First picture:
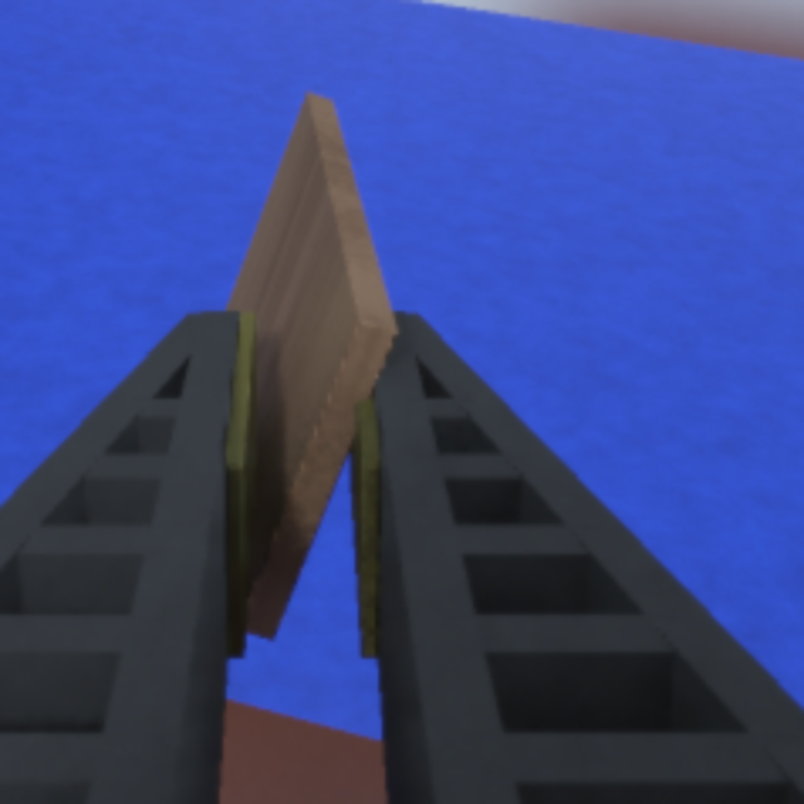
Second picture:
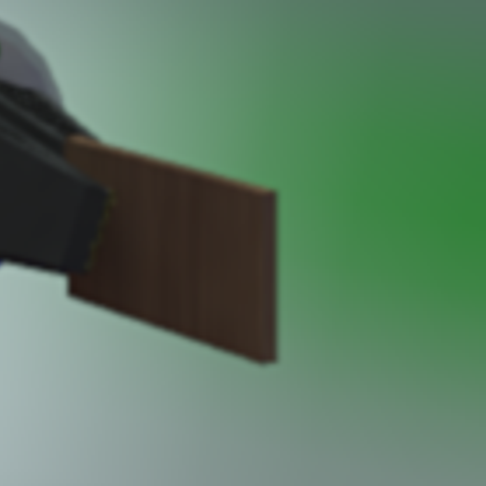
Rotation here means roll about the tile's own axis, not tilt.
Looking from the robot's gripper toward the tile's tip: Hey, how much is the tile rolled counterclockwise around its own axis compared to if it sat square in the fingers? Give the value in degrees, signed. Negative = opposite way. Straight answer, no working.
-20
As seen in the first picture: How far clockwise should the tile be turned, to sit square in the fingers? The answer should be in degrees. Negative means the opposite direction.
-20
